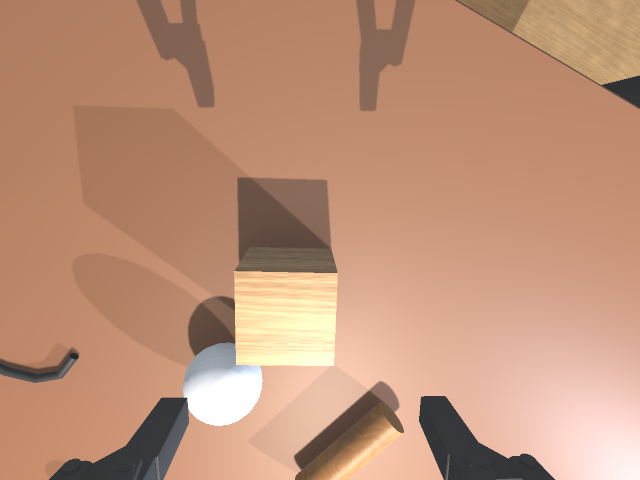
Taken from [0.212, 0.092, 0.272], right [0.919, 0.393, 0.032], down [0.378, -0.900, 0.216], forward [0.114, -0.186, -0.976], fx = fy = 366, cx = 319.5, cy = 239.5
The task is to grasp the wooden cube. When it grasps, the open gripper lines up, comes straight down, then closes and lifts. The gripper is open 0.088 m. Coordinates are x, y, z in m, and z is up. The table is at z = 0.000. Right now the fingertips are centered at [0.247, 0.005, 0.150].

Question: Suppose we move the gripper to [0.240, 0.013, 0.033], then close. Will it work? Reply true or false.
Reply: true
